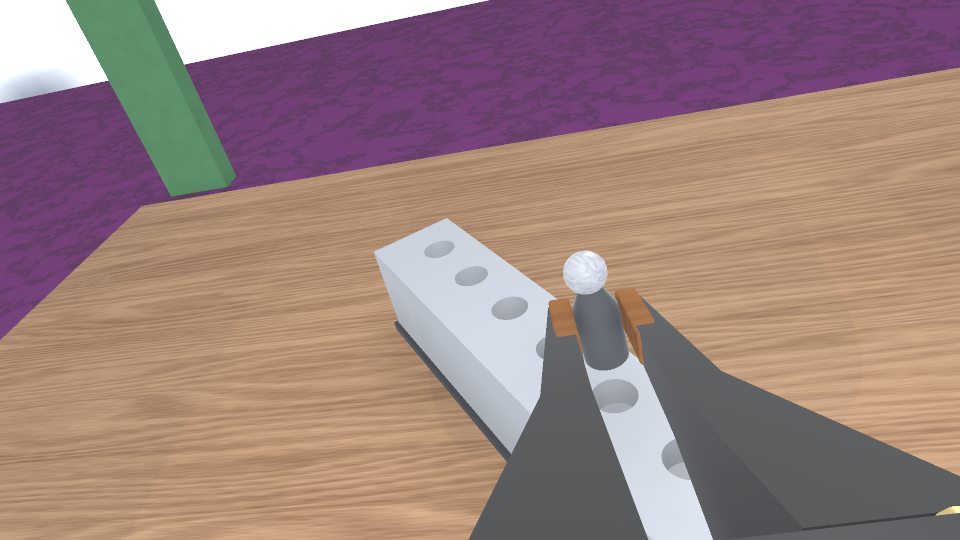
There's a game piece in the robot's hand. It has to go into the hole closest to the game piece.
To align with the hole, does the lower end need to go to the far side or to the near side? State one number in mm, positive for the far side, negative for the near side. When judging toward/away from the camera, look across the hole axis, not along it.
-5.7
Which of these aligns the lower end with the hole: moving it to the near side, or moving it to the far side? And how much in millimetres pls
Near side, 5.7 mm
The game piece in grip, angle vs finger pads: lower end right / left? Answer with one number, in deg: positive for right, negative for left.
7
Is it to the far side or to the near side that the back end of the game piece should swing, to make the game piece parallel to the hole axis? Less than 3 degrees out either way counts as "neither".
neither
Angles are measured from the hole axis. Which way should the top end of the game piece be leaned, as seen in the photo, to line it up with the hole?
Right
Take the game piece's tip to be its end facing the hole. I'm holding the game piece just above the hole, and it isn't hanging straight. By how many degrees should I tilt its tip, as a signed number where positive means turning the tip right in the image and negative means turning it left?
-5°
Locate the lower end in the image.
(606, 355)
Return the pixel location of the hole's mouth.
(614, 395)
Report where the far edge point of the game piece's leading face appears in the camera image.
(605, 341)
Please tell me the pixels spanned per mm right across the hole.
3.7
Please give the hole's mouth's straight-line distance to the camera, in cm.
18.0 cm
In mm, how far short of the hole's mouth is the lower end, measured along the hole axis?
9.7 mm
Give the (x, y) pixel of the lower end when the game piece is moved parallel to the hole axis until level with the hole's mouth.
(610, 381)
